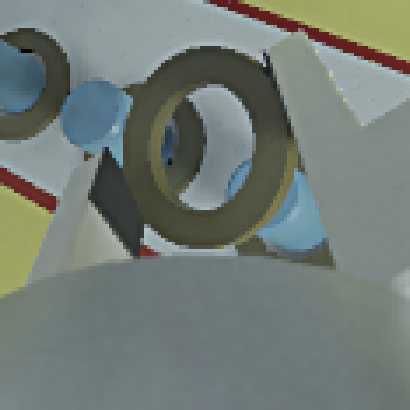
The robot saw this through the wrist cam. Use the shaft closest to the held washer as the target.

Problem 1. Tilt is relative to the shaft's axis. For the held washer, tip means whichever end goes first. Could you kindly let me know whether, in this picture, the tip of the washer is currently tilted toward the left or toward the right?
The tip is tilted toward the right.
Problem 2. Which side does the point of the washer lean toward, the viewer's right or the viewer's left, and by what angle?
The viewer's right, 16°
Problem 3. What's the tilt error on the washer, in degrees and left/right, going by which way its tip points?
16° right
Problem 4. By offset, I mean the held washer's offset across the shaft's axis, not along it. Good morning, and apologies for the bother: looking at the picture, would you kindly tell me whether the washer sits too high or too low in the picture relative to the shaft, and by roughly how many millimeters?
Too high, by 2.2 mm
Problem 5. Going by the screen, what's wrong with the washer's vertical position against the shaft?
It's high
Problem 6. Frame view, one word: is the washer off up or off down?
up
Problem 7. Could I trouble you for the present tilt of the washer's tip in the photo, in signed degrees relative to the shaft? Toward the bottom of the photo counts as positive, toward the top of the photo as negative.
-8°
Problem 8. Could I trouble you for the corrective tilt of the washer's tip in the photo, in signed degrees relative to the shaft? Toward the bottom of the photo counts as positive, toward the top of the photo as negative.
+8°
